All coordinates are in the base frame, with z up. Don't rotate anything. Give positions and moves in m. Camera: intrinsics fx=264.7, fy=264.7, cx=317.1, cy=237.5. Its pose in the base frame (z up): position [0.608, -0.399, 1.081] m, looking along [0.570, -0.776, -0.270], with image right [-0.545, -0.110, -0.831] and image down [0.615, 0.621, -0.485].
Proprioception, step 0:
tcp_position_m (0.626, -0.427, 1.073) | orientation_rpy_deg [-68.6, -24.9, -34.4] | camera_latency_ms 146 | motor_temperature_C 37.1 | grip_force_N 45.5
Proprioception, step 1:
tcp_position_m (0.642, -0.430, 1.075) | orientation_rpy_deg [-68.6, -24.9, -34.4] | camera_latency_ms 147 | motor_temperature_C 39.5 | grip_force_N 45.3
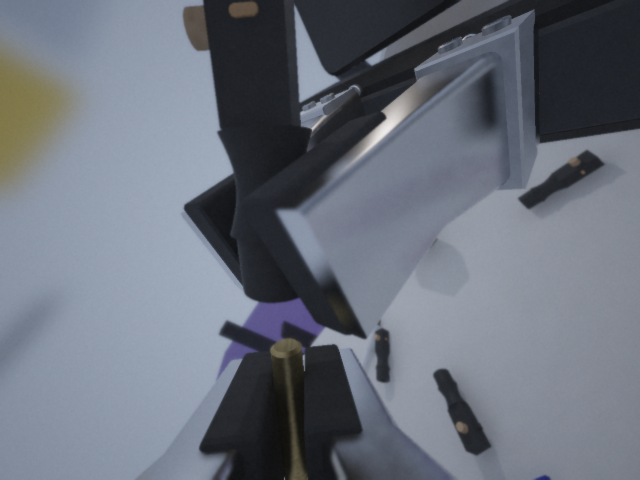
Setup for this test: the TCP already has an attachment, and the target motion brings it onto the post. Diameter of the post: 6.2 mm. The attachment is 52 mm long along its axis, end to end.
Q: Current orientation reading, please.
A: [-68.6, -24.9, -34.4]
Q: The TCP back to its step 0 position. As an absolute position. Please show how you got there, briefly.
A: Now at (0.642, -0.430, 1.075)
Move by (-0.016, 0.003, -0.002)
x: 0.642 - 0.016 = 0.626
y: -0.430 + 0.003 = -0.427
z: 1.075 - 0.002 = 1.073
So: (0.626, -0.427, 1.073)
